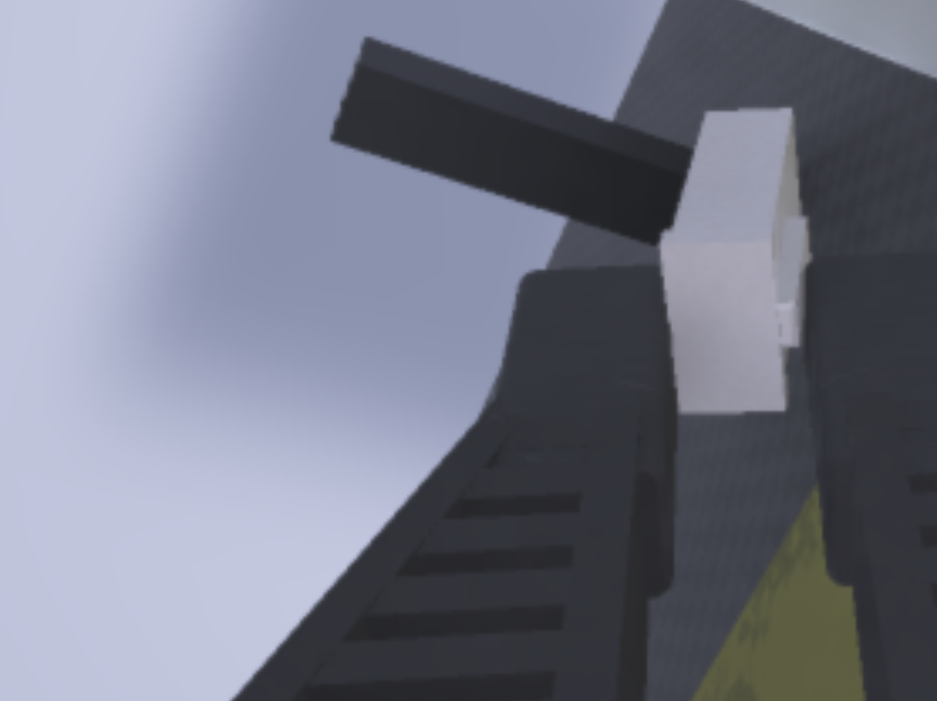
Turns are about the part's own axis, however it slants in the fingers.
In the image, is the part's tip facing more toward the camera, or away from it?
Away
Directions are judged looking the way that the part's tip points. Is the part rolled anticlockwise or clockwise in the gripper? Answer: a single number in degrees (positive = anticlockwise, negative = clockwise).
3
